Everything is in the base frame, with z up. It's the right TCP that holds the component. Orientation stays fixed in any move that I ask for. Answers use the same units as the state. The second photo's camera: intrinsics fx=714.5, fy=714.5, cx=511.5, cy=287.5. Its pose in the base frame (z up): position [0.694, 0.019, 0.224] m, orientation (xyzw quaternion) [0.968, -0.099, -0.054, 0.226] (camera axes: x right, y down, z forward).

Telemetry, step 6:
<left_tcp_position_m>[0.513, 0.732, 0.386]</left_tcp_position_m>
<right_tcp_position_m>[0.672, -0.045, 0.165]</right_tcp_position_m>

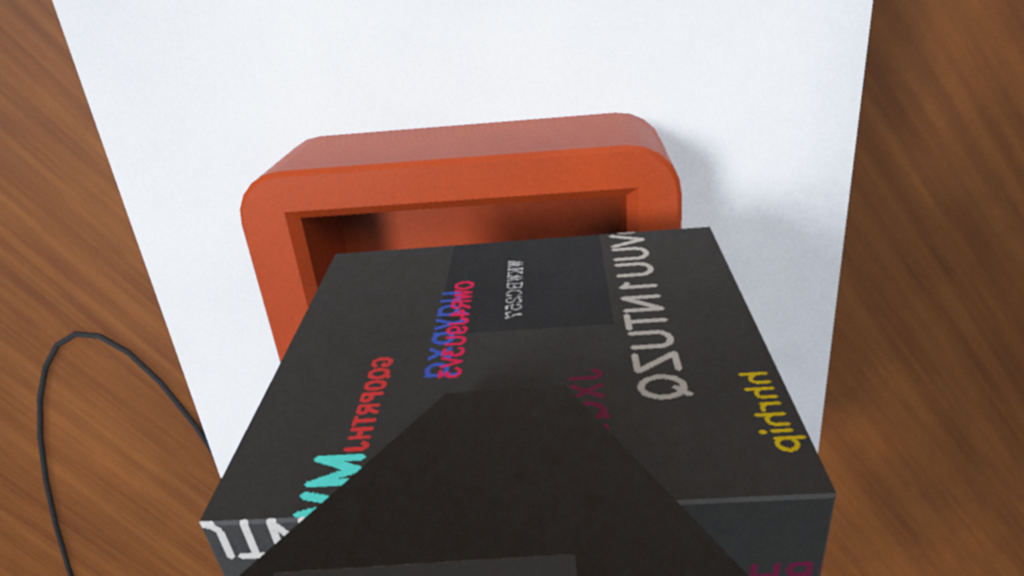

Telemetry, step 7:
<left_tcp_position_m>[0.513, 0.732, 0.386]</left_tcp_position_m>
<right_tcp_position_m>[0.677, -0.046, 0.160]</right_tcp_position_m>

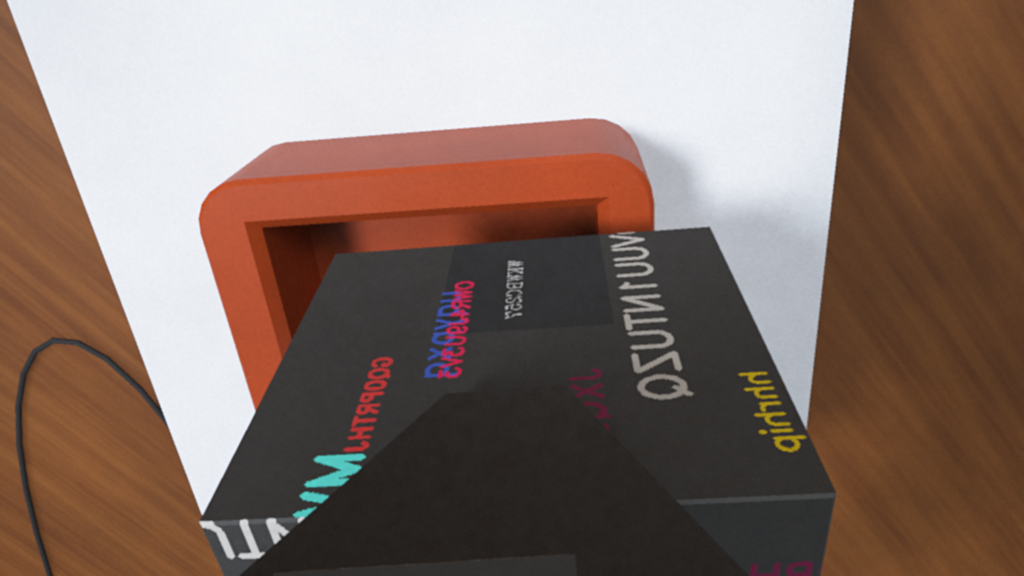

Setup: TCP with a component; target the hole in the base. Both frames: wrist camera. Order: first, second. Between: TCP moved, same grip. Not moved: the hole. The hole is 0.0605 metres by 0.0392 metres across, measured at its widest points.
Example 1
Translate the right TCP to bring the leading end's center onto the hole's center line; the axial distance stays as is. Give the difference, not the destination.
[-0.017, 0.002, 0.000]
